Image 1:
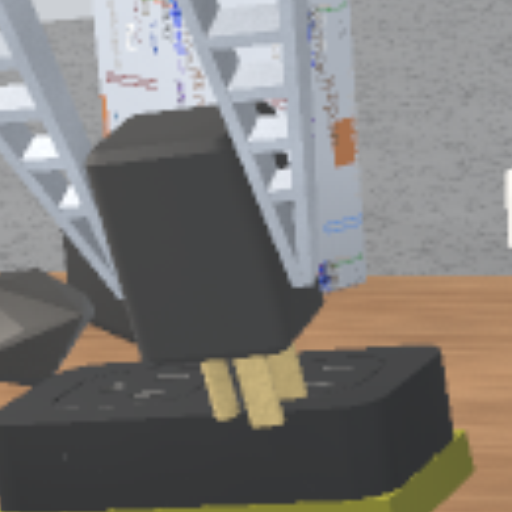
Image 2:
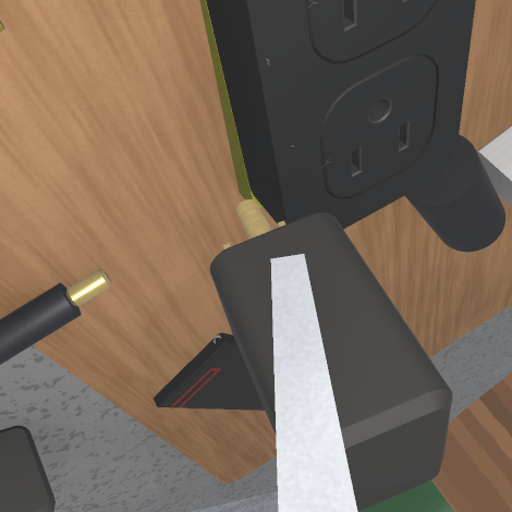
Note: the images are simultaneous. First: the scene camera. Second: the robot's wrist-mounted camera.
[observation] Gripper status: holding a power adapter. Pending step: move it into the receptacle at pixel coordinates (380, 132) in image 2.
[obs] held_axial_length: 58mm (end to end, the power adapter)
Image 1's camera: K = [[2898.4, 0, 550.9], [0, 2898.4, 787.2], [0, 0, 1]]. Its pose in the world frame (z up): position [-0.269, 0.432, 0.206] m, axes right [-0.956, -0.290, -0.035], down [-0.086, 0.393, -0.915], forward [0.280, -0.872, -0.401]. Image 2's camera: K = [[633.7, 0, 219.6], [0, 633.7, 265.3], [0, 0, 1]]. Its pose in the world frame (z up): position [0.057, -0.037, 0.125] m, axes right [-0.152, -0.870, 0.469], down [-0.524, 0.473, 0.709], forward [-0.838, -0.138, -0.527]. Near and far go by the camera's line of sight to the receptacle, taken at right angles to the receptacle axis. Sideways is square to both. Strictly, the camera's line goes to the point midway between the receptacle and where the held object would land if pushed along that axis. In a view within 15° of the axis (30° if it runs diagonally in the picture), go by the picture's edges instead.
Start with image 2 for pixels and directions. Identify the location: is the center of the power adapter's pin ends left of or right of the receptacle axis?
left

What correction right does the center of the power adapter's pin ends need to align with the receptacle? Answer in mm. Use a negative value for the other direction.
33

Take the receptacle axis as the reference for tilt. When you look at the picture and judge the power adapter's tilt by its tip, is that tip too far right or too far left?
The tip is too far right.

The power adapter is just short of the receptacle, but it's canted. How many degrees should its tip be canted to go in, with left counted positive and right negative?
+6.8°
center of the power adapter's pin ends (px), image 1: [256, 414]
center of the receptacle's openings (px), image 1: [301, 377]
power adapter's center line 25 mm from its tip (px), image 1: [222, 292]
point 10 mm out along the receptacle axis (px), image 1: [293, 329]
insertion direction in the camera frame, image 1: [0.13, 0.92, 0.37]
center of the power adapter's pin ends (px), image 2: [251, 225]
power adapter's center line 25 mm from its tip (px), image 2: [297, 313]
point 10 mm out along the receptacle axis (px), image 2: [409, 157]
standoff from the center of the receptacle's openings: 2 mm
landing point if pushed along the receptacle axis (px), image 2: [246, 219]
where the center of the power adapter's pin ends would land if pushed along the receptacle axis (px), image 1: [257, 424]

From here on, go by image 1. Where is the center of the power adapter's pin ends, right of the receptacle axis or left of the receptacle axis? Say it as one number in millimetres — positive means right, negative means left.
-10

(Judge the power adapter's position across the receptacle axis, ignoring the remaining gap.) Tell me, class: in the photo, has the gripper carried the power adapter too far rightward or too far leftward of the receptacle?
It has carried it too far leftward.
